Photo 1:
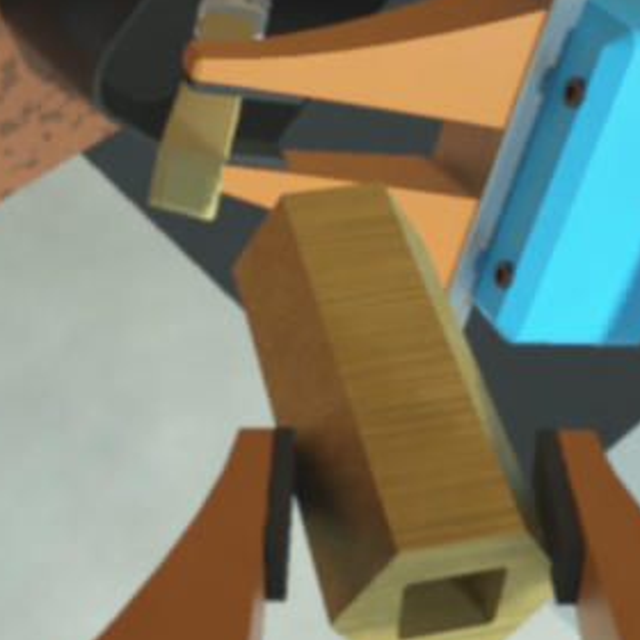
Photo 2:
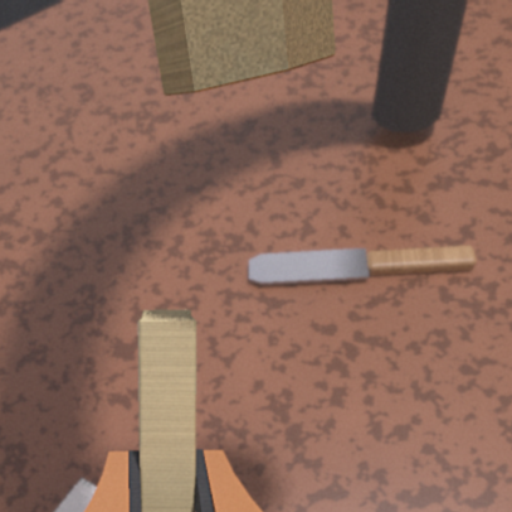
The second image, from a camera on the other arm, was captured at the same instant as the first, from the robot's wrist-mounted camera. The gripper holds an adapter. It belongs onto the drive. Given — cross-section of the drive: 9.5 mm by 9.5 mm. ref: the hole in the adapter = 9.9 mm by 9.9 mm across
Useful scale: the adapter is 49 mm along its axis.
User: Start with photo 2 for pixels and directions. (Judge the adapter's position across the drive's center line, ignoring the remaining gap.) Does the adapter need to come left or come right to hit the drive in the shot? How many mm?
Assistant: Left, 11.8 mm
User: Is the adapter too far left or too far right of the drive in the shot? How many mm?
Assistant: Right, 11.8 mm
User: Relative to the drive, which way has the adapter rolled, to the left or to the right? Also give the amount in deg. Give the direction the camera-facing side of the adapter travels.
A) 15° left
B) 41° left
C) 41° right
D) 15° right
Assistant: D
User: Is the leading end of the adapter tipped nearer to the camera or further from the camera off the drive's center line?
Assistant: further
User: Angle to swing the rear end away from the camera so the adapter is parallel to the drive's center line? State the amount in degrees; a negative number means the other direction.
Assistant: 19
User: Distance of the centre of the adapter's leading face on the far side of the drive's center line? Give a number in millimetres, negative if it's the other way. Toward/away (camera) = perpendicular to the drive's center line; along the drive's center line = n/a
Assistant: -17.5
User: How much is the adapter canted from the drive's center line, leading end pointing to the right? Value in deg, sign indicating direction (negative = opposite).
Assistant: 10
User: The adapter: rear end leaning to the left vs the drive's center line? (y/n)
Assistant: yes
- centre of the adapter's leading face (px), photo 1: (329, 253)
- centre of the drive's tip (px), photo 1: (185, 187)
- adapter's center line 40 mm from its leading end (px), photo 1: (422, 523)
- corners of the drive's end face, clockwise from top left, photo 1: (163, 155), (218, 169), (206, 219), (153, 205)
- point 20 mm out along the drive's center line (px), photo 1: (167, 250)
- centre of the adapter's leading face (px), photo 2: (246, 77)
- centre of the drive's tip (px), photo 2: (166, 309)
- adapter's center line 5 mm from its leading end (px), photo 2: (241, 35)
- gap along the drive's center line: 30.4 mm
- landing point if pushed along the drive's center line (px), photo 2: (242, 307)
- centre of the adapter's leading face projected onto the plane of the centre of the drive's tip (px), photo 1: (332, 156)
